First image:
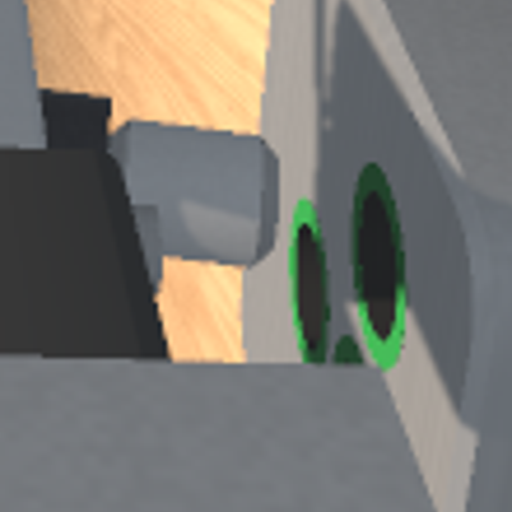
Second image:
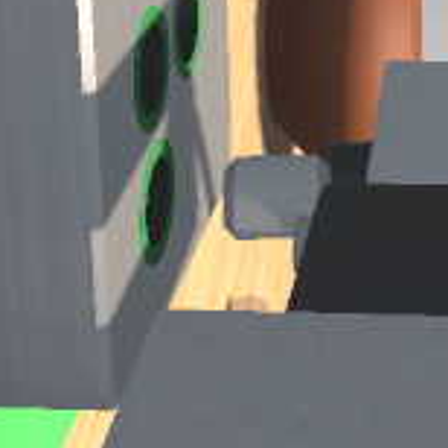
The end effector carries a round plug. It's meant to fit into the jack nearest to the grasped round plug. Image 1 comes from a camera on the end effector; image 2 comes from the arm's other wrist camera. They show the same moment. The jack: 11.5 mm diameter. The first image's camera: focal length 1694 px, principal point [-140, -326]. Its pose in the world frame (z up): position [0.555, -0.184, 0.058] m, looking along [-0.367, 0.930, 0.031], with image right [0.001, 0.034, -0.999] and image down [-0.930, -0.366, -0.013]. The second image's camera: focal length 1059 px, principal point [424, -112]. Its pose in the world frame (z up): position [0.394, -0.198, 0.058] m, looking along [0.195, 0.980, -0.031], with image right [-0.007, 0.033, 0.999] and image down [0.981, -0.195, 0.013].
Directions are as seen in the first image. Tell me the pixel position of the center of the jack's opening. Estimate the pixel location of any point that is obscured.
[377, 264]
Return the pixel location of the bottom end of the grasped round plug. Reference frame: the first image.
[274, 203]
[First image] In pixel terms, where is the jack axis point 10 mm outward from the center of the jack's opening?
[252, 261]
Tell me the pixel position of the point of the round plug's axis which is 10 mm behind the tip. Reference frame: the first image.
[152, 187]
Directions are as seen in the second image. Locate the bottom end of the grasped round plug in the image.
[224, 197]
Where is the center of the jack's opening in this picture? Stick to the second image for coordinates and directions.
[158, 201]
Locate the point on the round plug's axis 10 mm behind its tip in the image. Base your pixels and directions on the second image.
[299, 195]
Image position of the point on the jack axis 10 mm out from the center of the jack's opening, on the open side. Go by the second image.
[235, 202]
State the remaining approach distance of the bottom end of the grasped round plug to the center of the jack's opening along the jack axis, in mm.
7.5 mm
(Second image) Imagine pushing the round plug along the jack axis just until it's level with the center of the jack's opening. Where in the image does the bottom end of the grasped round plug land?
[169, 196]
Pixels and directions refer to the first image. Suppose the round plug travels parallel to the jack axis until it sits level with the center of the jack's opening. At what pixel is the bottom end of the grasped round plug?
[365, 205]
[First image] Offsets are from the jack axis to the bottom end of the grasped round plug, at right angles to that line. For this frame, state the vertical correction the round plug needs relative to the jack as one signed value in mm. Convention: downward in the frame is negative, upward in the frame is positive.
-4.5 mm
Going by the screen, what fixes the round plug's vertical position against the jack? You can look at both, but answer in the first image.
Bring it lower
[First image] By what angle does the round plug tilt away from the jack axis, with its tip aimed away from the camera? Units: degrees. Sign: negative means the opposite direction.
-6
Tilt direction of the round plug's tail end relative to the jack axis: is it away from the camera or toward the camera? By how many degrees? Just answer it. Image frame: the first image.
Away, 6 deg
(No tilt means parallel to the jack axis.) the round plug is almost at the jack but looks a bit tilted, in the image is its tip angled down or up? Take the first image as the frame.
its tip is angled down.
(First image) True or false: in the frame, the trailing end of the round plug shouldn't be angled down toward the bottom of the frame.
False
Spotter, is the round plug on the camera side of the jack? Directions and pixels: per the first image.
No
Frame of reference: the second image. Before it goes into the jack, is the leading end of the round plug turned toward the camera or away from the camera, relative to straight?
toward
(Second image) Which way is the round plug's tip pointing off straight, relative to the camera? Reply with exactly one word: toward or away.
toward
